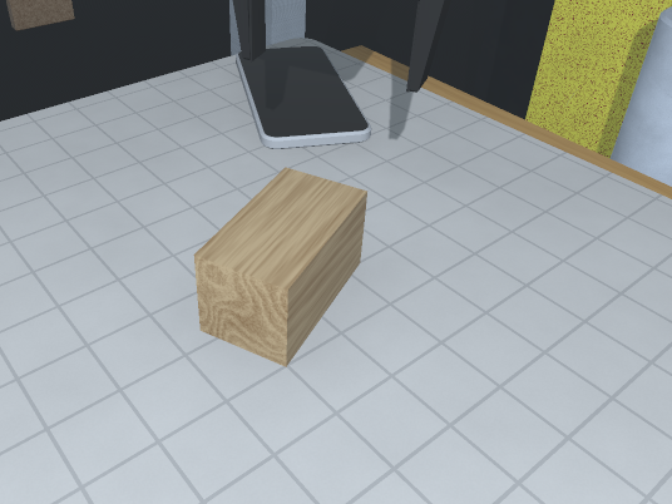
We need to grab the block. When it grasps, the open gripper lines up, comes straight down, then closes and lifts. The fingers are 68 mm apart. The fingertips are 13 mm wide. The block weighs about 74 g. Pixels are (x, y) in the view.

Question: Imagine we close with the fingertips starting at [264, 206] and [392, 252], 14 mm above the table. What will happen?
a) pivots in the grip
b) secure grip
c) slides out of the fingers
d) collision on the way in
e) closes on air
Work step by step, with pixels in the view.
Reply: Way in: clear.
The fingers overlap it by 26 mm from their tips.
Width at the pads: 40 mm
Once gripped, the pads press on it head-on.
Weight: about 74 g
Center of mass: [285, 259], 35 mm horizontally from the middle of where it's gripped
The pads can hold that.
Answer: b
